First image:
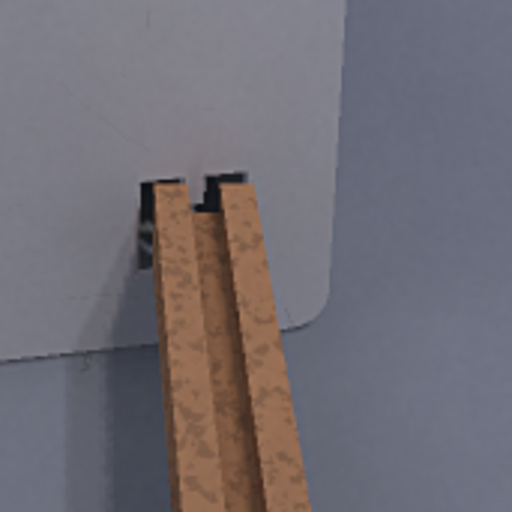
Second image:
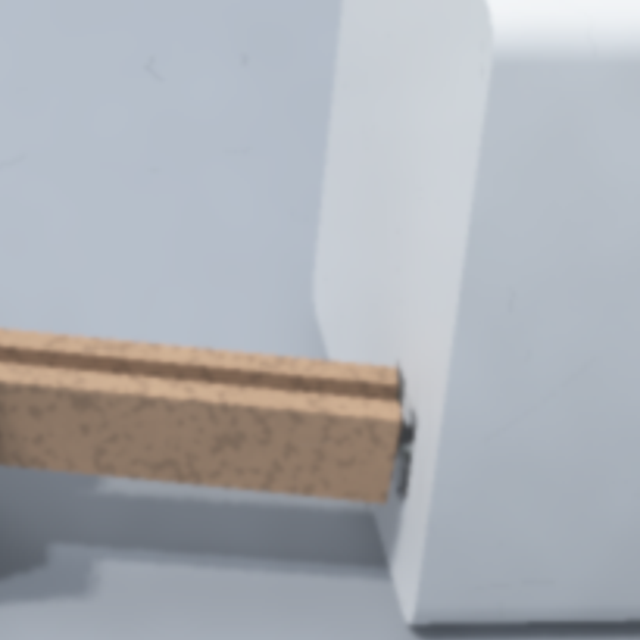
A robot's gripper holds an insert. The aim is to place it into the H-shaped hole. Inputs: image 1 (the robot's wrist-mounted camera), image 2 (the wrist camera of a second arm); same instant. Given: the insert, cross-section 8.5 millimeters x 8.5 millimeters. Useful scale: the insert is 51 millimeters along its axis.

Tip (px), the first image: (202, 225)
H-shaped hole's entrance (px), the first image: (192, 224)
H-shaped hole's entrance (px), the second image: (400, 436)
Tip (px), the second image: (392, 435)
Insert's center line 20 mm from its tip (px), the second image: (158, 412)
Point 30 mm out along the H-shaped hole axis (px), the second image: (50, 440)
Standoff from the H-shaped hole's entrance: 0.9 mm
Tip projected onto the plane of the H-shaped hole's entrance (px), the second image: (402, 435)
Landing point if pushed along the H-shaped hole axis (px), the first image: (200, 217)

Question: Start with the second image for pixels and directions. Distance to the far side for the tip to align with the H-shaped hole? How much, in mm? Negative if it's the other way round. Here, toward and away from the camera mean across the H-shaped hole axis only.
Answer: +0.9

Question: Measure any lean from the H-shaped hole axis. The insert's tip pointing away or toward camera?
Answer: toward

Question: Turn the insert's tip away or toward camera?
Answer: away

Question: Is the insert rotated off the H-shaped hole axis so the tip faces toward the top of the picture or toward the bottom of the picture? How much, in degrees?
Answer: Down, 6.4°

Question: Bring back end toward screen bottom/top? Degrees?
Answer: Toward screen bottom, 6.4°

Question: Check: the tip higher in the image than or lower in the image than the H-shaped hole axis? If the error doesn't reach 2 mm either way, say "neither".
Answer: neither
